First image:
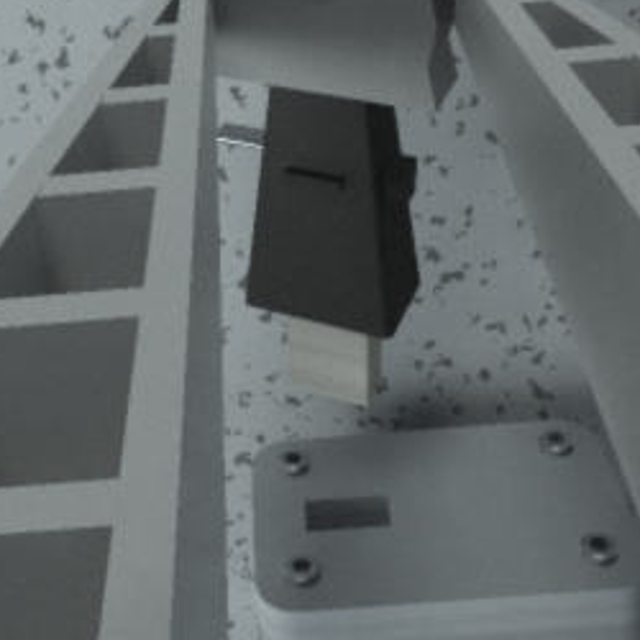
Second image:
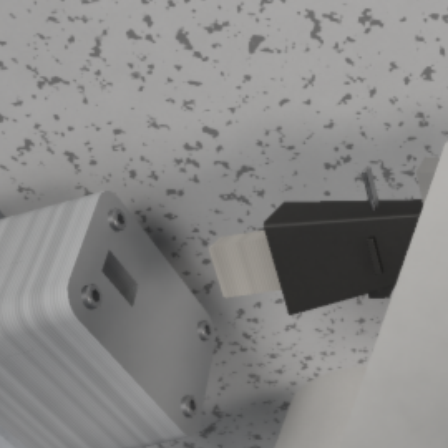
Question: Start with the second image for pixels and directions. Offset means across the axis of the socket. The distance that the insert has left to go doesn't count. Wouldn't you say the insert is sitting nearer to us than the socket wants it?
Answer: Yes
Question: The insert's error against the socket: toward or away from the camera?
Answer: Toward
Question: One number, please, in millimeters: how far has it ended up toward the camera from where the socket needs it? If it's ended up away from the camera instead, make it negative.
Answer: +3.4 mm
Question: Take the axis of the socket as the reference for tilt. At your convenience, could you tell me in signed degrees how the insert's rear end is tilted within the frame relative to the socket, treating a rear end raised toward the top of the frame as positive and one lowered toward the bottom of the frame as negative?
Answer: -6°
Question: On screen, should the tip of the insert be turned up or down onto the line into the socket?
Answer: down
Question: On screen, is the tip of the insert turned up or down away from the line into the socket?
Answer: up
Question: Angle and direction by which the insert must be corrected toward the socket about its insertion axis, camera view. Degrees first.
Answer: 25° counterclockwise
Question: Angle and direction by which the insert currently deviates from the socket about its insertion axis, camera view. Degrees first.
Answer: 25° clockwise
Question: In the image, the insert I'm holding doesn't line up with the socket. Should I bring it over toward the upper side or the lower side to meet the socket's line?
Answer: upper
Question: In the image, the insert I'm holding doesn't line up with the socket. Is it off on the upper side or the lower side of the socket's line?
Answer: lower
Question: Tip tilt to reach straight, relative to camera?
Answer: 2° toward the camera.
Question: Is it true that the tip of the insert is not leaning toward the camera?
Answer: Yes
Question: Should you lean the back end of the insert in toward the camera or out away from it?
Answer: away
